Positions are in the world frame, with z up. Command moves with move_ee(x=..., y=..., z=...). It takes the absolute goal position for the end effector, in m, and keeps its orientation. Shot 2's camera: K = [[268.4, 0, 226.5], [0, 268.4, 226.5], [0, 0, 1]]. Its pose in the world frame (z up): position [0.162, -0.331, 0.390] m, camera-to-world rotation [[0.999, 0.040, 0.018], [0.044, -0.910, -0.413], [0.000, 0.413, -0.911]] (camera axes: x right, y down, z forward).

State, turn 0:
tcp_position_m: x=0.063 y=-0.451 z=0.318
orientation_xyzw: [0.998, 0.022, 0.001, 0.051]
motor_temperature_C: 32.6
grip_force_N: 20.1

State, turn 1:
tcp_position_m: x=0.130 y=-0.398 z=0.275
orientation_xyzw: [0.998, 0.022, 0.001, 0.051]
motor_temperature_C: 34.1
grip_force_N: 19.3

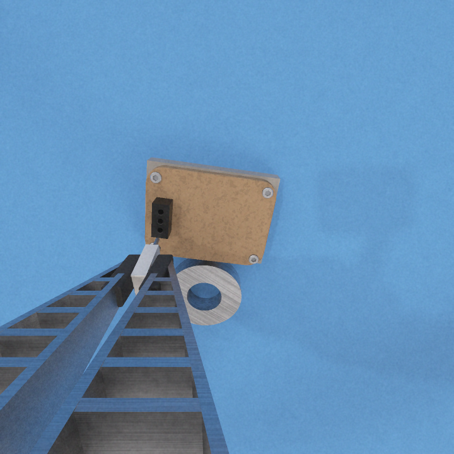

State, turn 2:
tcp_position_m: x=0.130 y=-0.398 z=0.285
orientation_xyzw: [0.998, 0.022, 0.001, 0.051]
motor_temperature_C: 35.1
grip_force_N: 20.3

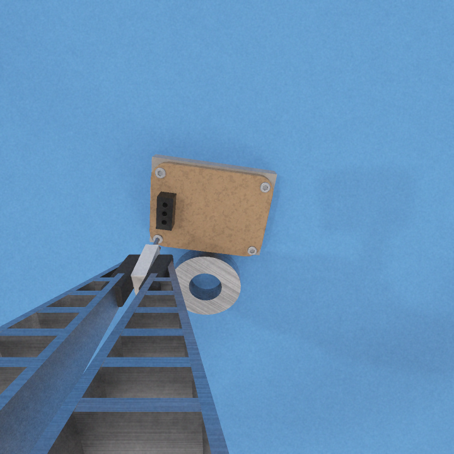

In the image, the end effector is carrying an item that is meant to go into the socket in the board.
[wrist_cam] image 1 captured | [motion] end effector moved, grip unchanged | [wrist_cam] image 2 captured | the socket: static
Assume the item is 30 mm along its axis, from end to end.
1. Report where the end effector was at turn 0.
x=0.063 y=-0.451 z=0.318
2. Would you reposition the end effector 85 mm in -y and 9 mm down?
move_ee(x=0.130, y=-0.483, z=0.276)
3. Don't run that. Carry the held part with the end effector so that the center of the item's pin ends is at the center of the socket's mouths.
move_ee(x=0.130, y=-0.386, z=0.268)
